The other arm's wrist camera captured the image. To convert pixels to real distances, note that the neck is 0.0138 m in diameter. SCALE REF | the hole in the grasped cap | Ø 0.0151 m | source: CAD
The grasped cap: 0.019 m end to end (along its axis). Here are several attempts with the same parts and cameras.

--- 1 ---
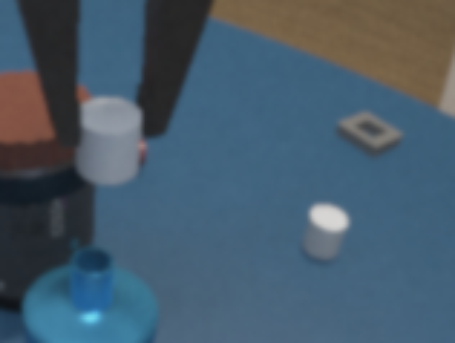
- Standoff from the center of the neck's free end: 25.5 mm

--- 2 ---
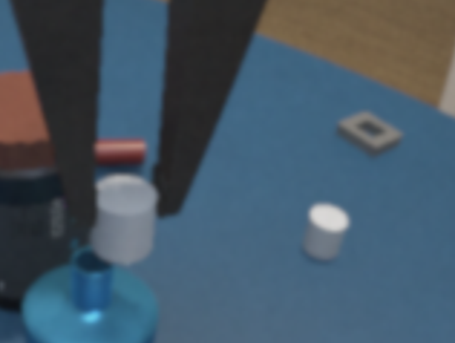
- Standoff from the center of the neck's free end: 5.7 mm

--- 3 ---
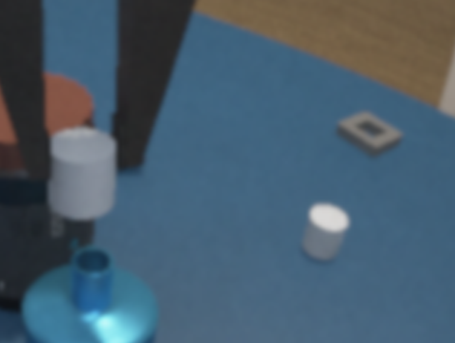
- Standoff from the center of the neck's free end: 23.0 mm

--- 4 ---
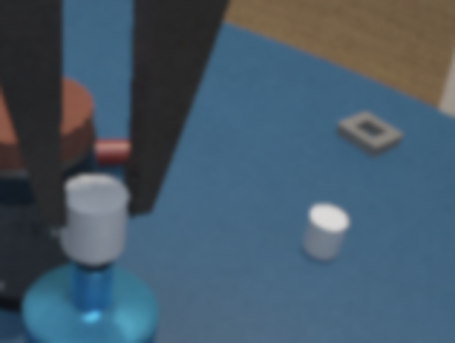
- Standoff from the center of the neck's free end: 7.1 mm
